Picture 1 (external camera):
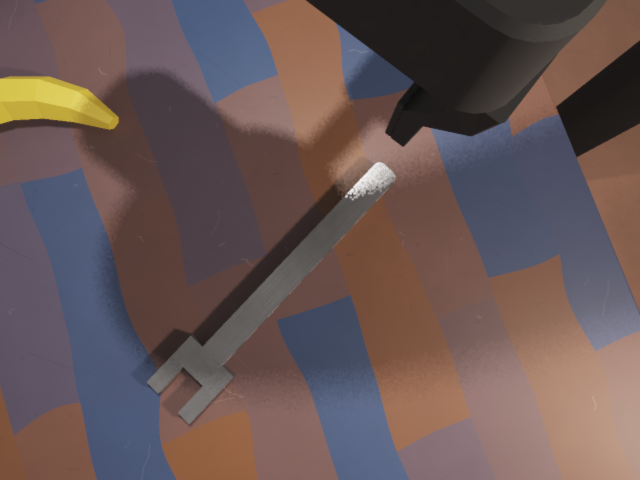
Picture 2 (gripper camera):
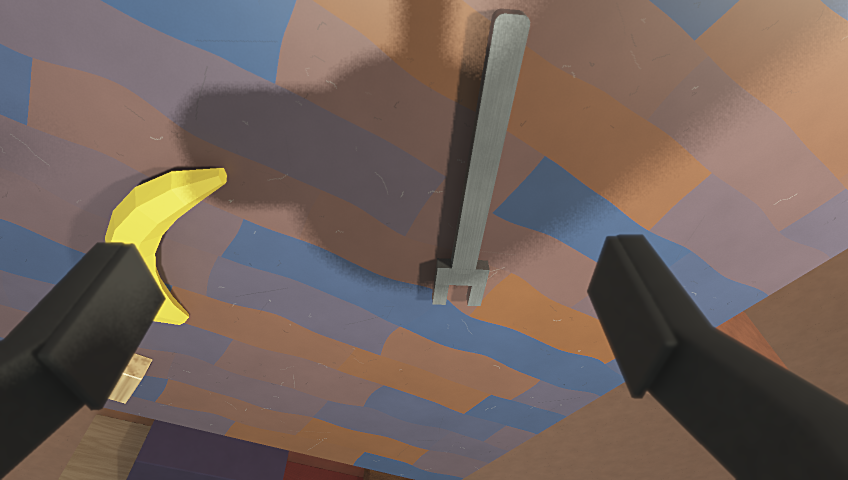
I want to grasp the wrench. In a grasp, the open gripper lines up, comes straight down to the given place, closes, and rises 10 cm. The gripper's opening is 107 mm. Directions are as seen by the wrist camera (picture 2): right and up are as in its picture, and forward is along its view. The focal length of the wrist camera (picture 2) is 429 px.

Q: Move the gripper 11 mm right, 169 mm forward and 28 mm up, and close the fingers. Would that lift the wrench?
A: Yes.
